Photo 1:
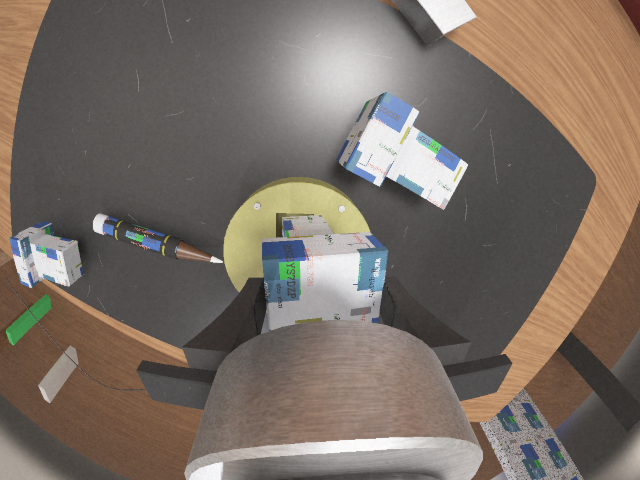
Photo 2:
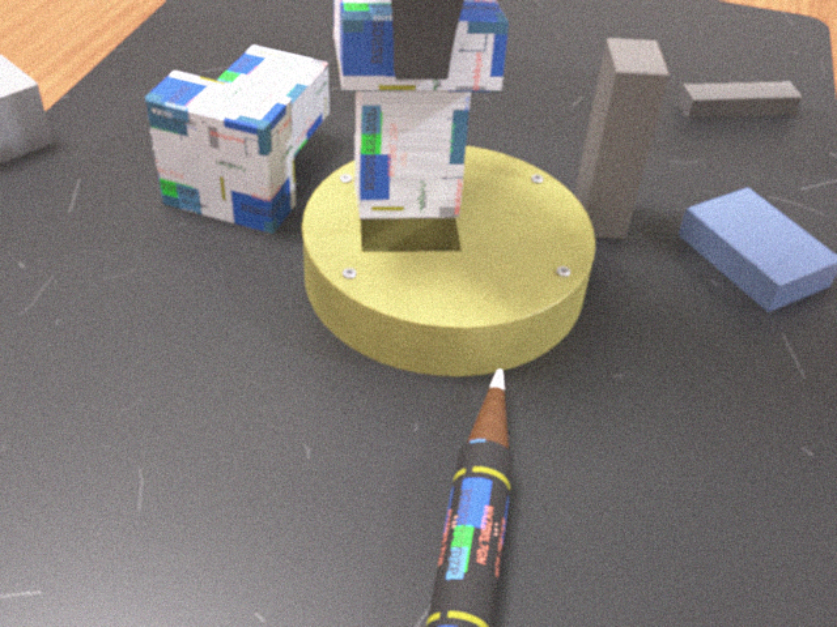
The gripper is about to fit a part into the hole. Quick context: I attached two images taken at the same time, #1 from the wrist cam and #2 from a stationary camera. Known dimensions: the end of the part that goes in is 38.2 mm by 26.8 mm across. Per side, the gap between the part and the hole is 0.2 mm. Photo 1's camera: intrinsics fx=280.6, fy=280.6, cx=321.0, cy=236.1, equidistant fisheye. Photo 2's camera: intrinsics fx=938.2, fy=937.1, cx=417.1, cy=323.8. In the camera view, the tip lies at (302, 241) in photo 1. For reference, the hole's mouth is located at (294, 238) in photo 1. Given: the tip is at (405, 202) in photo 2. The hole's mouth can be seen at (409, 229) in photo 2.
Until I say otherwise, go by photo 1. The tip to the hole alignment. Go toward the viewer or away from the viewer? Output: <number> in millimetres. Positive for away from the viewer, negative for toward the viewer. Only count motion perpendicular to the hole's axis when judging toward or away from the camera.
+2

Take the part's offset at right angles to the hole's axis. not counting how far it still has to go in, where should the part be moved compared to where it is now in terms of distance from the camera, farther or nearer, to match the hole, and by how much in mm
farther, 2 mm

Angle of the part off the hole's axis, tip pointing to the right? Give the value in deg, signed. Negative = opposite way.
-8.3

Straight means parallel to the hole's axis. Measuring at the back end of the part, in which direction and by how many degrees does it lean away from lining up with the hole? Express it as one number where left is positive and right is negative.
-8.3°

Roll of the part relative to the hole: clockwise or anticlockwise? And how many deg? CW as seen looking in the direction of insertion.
Anticlockwise, 2.4°

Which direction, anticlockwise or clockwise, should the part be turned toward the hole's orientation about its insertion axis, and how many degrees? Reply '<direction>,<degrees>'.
clockwise,2.4

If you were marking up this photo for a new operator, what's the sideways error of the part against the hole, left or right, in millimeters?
Right, 6 mm

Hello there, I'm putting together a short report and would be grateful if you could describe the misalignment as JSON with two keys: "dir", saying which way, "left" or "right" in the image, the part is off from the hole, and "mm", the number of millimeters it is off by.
{"dir": "right", "mm": 6}
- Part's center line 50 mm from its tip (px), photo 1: (314, 276)
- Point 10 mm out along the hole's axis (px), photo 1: (293, 243)
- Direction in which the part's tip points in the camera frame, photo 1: [-0.20, -0.36, 0.91]
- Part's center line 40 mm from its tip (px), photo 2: (410, 106)
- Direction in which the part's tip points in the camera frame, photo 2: [-0.05, 0.81, 0.58]
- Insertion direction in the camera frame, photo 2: [-0.05, 0.72, 0.69]
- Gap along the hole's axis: 9 mm
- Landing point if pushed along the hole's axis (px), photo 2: (404, 220)
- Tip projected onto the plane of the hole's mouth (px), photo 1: (302, 237)

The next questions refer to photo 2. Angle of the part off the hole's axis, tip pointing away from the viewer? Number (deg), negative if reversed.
-8.3
